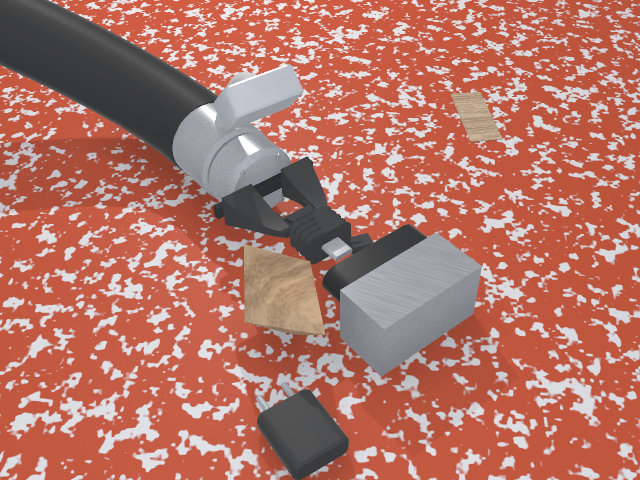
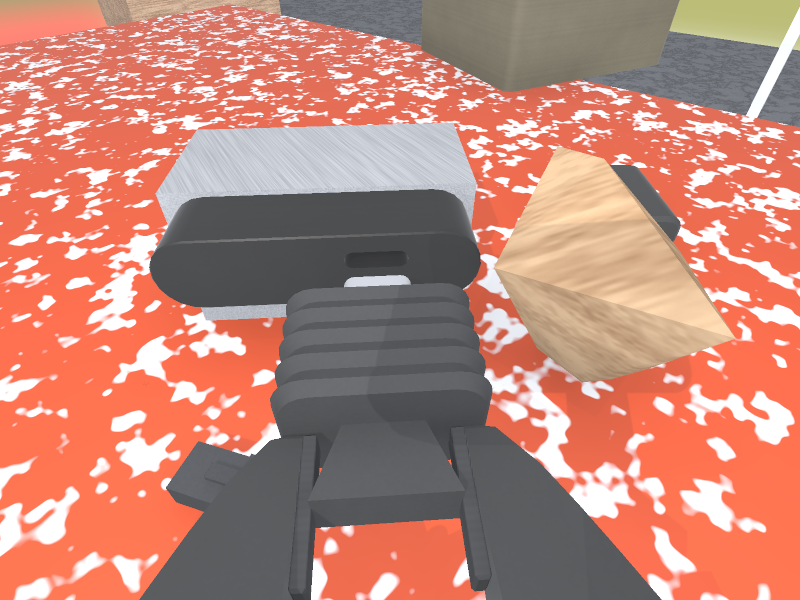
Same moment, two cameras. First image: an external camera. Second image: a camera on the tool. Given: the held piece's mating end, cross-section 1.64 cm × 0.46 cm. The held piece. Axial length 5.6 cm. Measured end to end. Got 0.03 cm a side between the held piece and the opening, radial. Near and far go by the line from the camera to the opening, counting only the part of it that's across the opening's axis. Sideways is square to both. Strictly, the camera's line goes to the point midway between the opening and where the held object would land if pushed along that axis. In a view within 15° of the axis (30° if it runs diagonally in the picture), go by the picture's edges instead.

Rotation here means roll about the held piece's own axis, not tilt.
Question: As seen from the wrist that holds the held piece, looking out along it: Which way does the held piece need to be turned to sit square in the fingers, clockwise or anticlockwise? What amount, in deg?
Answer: 0.0°
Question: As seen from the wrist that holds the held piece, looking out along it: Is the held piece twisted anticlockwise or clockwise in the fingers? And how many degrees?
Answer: 0.0°
